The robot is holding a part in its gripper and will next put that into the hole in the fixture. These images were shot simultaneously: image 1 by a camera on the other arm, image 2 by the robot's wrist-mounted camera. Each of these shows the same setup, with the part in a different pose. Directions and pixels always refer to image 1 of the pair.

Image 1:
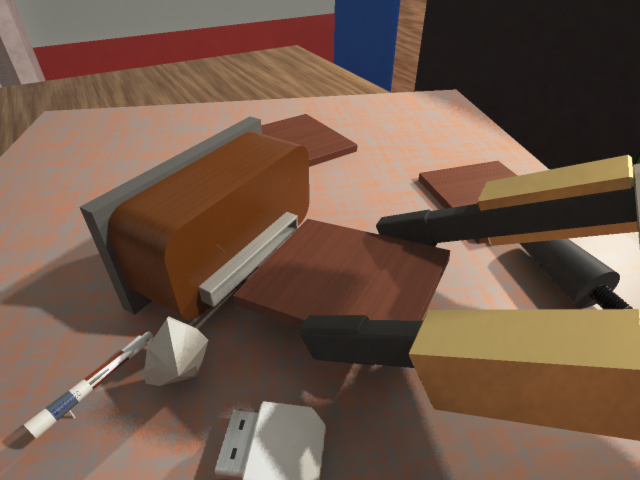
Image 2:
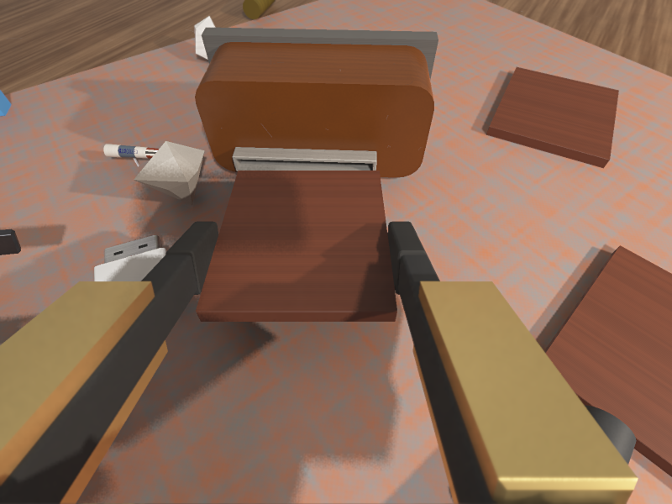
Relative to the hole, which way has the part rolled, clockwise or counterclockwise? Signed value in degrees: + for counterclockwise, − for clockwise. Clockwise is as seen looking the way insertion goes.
0
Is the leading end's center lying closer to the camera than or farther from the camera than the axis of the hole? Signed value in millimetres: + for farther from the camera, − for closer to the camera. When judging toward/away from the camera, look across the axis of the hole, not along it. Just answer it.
1
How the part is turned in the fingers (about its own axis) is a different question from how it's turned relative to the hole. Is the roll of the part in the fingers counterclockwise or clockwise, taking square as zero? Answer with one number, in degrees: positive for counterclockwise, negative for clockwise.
0
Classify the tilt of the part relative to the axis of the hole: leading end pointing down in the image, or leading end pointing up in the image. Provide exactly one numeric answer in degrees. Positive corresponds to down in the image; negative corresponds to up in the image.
6
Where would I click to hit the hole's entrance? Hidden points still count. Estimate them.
[259, 257]
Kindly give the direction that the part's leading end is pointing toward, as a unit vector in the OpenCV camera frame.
[-0.87, -0.21, 0.44]

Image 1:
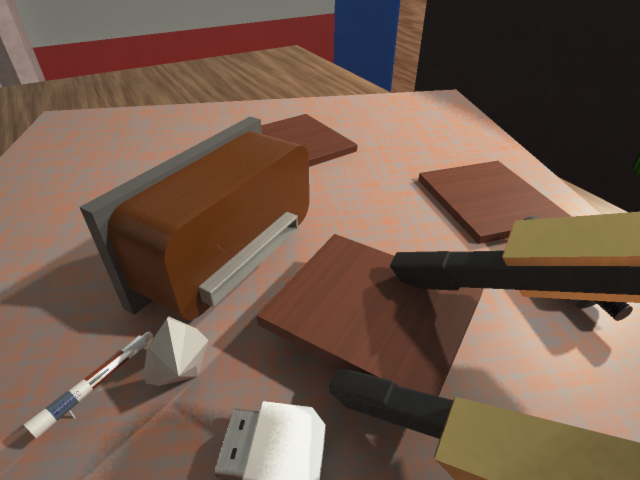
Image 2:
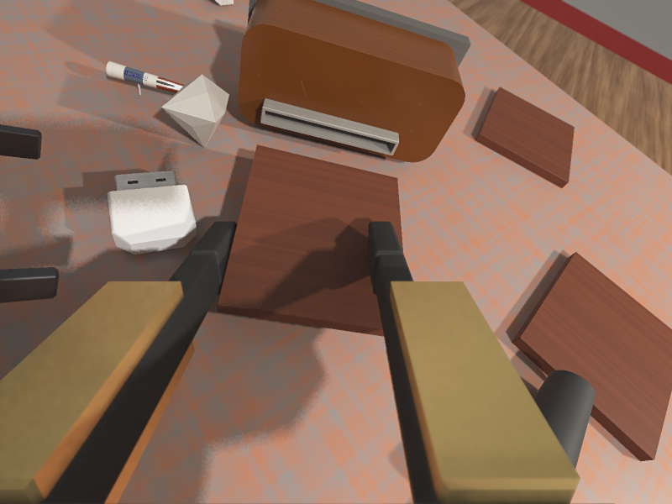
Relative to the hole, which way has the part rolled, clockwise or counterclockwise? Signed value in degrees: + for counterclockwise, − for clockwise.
0
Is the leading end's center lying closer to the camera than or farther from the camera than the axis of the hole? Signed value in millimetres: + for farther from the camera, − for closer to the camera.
0
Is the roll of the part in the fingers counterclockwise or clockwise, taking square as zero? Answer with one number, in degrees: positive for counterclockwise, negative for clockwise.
-15
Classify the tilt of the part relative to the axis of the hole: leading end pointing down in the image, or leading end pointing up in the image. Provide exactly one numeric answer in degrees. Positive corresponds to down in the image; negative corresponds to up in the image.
0
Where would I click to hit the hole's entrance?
[259, 257]
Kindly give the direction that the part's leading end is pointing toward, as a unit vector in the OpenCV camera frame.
[-0.85, -0.33, 0.41]

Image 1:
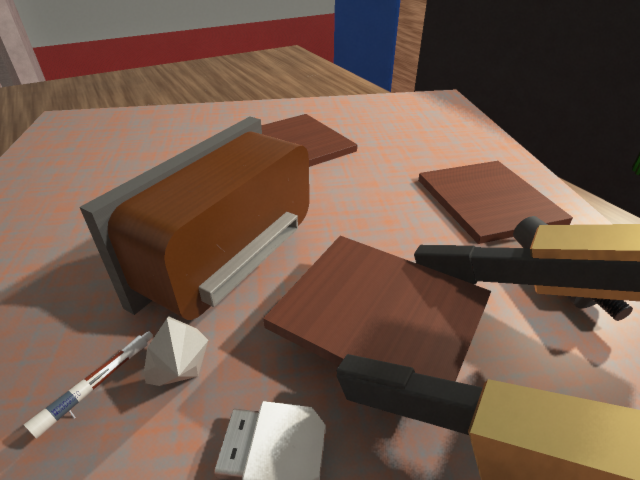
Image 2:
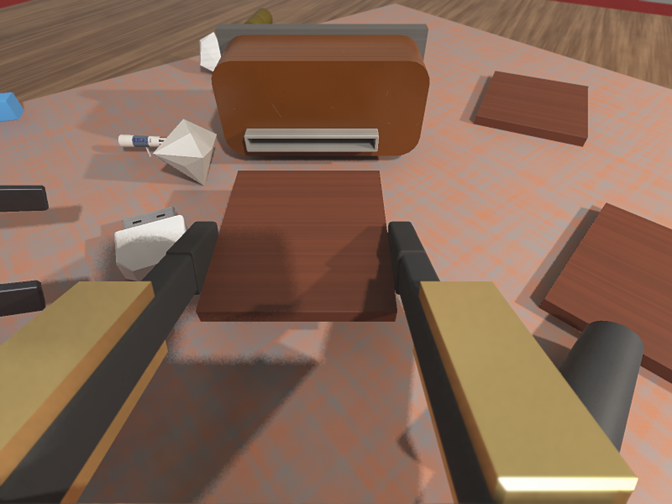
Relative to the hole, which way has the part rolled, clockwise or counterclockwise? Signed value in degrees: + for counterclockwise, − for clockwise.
0
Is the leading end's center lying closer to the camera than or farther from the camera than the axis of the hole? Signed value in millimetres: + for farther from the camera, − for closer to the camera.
0
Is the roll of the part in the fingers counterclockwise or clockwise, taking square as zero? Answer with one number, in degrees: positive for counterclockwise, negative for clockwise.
0
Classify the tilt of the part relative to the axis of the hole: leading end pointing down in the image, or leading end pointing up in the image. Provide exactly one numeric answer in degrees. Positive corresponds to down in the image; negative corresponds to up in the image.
0
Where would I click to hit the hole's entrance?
[259, 257]
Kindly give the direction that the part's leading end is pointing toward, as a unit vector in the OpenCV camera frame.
[-0.85, -0.32, 0.41]
